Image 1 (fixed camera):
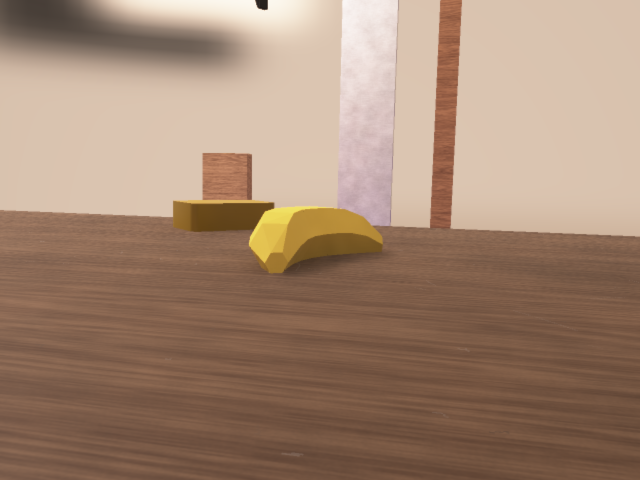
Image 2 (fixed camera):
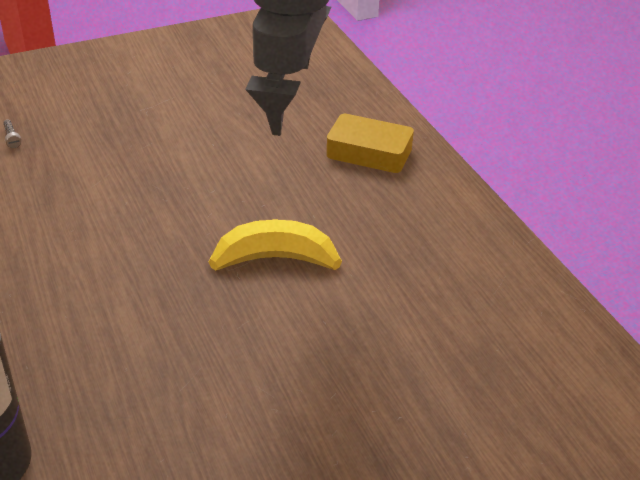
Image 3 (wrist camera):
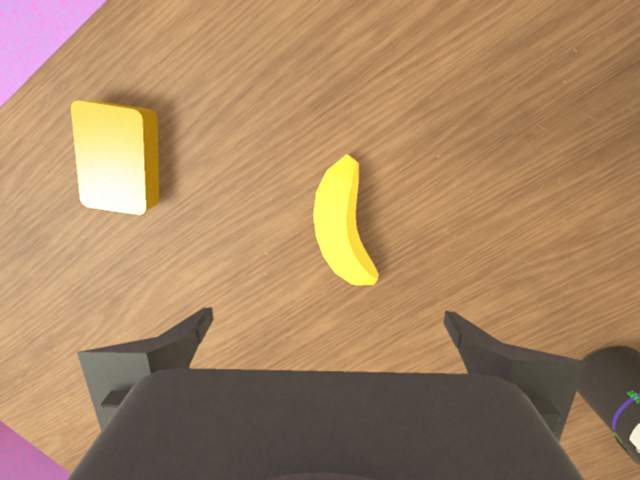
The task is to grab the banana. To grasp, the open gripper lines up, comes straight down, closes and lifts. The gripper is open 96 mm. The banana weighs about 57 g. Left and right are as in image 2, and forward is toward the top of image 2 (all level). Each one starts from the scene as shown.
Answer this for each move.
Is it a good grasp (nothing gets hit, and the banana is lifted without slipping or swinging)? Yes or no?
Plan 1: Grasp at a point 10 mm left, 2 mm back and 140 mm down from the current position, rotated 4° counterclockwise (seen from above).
Yes
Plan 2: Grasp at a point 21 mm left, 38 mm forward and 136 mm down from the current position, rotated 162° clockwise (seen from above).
No
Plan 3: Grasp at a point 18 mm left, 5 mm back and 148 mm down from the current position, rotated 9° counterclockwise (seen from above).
Yes
